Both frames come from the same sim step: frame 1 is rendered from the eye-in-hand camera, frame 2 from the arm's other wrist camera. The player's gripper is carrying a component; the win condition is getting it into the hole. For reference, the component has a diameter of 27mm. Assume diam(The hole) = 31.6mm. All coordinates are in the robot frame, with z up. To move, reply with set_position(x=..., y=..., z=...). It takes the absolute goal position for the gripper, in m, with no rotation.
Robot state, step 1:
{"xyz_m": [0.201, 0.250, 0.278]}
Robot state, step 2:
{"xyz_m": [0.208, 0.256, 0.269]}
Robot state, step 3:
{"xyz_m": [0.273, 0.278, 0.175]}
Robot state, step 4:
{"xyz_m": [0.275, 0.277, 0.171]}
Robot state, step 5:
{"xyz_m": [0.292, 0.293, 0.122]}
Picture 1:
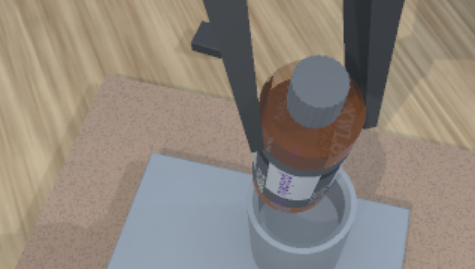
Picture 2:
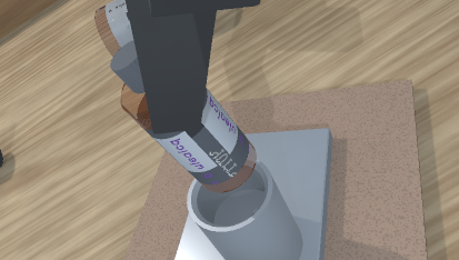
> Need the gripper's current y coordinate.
0.293
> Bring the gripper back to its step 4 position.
set_position(x=0.275, y=0.277, z=0.171)
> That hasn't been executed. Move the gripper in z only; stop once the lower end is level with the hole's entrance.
set_position(x=0.292, y=0.293, z=0.112)
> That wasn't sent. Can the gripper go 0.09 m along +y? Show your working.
Now at [0.292, 0.293, 0.122]
Move by [0.000, 0.090, 0.000]
x: 0.292 + 0.000 = 0.292
y: 0.293 + 0.090 = 0.383
z: 0.122 + 0.000 = 0.122
Final answer: set_position(x=0.292, y=0.383, z=0.122)
